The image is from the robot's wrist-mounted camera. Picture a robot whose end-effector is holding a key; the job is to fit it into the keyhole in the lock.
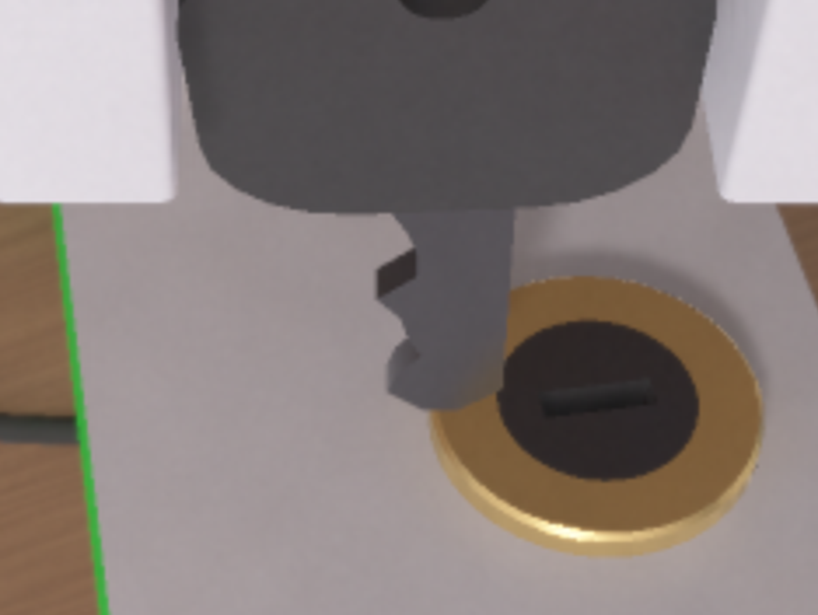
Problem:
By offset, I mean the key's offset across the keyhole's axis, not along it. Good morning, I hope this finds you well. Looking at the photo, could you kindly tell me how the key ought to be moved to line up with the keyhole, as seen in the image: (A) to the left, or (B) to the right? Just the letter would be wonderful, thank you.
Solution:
B
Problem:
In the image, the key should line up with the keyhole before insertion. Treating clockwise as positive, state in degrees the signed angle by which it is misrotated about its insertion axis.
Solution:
+9°
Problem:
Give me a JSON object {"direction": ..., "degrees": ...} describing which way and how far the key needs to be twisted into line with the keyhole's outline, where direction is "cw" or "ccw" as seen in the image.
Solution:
{"direction": "ccw", "degrees": 9}
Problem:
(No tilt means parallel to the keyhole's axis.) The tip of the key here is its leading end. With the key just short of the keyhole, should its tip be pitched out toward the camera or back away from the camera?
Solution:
Out toward the camera
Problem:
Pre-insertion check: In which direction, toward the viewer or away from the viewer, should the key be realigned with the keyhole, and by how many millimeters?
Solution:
Away from the viewer, 5.5 mm
